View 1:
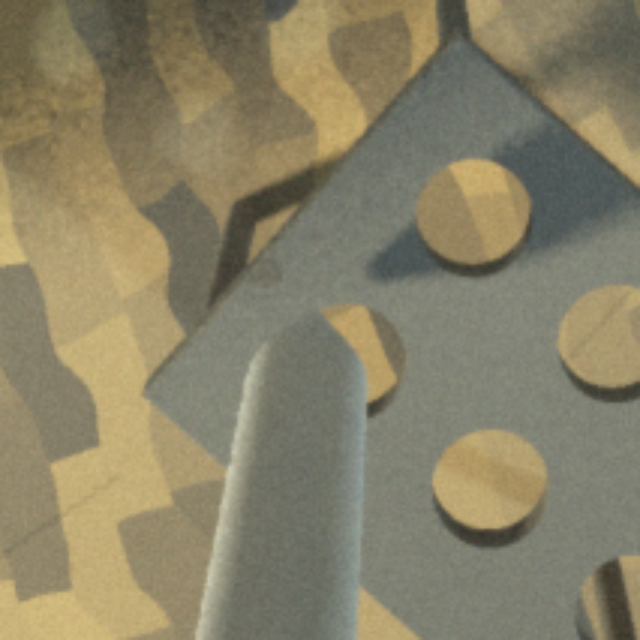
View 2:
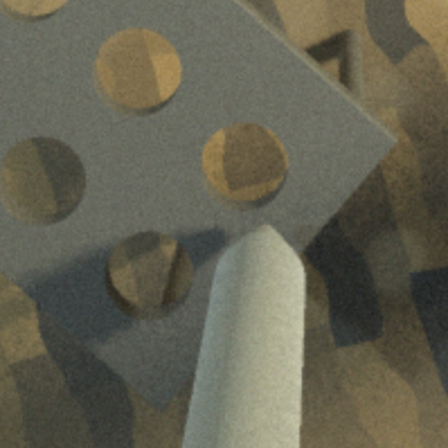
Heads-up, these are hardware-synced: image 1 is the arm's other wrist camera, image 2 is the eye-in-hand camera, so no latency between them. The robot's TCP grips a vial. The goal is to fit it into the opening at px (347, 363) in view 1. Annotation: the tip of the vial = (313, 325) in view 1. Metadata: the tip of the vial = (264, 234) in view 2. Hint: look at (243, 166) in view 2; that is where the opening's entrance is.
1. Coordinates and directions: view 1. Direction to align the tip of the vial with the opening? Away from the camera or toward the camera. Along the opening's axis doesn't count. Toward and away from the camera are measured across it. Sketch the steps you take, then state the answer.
View 1: tip at (313, 325), opening at (347, 363)
View 2: tip at (264, 234), opening at (243, 166)
Let g be the gap along the axis, d the offset away from view 1's camera, and s the offset to the right in view 1
s ≈ -4.8 mm
In view 1 it looks -3.9 mm out along the axis: 0.51 g + 0.86 d + 0.02 s = -3.9
In view 2 it looks 9.6 mm out along the axis: 0.45 g - 0.89 d + 0.08 s = 9.6
Solving: g = 6.2 mm, d = -8.1 mm
So: away
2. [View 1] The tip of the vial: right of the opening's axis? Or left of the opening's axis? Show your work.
Tip at (313, 325), opening at (347, 363)
Gap along the axis ≈ 6.2 mm
Pushed straight in, it lands at (316, 299)
Its miss has a component of 36.4 px left
Scale that way ≈ 7.58 px/mm
Offset = 36.4 / 7.58 = 4.8 mm
So: left
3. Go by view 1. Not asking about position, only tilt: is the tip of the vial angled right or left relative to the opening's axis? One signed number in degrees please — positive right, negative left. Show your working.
Tip at (313, 325)
30 mm back along its center line: (294, 486)
If it were straight, that would be at (295, 486)
The difference has a component of 0.9 px left
At about 9.5 px/mm, that's 0.9 / 9.5 = 0.1 mm
Its rear end leans asin(0.1 / 30) = 0° that way
So: 0
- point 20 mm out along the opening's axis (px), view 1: (341, 464)
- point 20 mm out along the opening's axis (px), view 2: (232, 231)
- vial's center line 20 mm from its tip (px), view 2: (256, 310)
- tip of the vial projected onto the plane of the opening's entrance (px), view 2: (267, 214)
